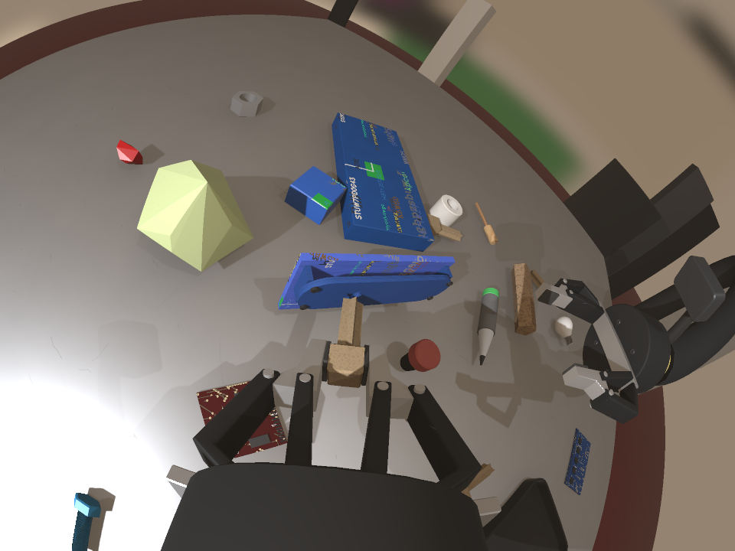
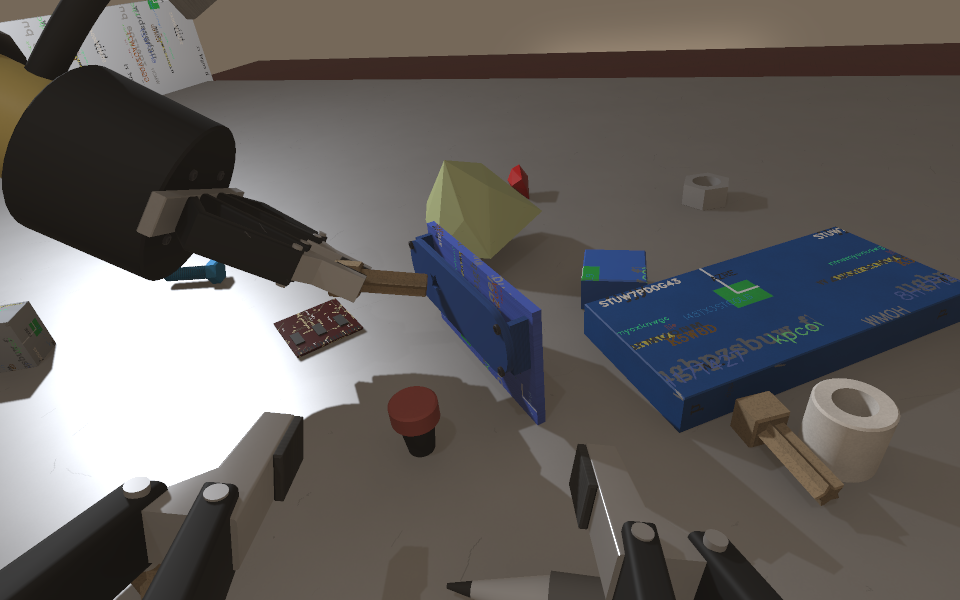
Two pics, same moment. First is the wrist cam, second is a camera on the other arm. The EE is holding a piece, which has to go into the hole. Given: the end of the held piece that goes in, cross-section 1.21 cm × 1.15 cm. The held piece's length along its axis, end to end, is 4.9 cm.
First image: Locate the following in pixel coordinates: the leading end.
(352, 302)
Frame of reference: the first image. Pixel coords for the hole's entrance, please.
(353, 295)
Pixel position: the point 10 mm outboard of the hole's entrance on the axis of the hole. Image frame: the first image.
(357, 312)
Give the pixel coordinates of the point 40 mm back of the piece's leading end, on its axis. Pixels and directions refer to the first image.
(345, 364)
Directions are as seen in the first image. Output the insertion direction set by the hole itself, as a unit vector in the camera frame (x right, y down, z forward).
[-0.25, -0.88, 0.41]
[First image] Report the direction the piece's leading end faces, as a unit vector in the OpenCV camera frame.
[0.04, -0.68, 0.73]
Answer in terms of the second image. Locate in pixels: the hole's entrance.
(435, 283)
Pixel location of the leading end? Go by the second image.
(427, 284)
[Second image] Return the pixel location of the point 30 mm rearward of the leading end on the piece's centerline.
(368, 280)
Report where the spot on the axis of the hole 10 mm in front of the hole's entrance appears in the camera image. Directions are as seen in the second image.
(417, 289)
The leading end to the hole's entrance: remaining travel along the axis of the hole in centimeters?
0.4 cm
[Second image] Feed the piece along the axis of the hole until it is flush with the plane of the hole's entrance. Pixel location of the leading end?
(434, 282)
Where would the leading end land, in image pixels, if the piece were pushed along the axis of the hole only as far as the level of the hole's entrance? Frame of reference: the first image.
(350, 296)
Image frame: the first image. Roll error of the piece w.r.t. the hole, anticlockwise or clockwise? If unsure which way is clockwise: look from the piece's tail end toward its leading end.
Anticlockwise
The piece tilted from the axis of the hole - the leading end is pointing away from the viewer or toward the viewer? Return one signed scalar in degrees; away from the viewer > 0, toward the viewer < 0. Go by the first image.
24
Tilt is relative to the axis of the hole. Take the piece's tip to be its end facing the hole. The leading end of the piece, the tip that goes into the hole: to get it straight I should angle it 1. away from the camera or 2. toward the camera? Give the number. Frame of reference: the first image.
2
